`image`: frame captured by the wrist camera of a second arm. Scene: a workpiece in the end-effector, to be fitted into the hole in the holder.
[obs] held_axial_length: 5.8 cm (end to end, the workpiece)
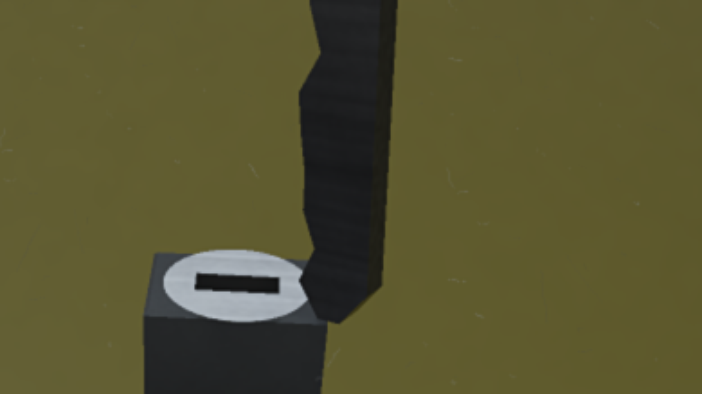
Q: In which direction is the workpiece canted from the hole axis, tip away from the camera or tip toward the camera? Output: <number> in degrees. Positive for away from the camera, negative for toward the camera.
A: -6

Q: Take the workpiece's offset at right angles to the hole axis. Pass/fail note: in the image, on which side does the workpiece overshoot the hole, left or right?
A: Right

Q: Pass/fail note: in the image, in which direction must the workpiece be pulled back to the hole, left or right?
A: Left

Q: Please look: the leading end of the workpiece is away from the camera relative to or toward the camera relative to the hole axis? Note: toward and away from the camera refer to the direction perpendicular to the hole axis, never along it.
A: Toward

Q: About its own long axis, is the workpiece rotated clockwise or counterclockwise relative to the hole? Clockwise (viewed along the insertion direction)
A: Clockwise
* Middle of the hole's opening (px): x=237, y=284
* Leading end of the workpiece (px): x=336, y=315
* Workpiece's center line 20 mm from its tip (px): x=343, y=71
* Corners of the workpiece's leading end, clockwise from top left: x=317, y=318, x=333, y=307, x=354, y=313, x=338, y=324

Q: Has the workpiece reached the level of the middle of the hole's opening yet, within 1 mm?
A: Yes
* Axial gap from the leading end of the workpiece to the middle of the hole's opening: 0.3 mm
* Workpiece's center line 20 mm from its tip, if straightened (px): x=361, y=79
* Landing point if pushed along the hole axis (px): x=335, y=319
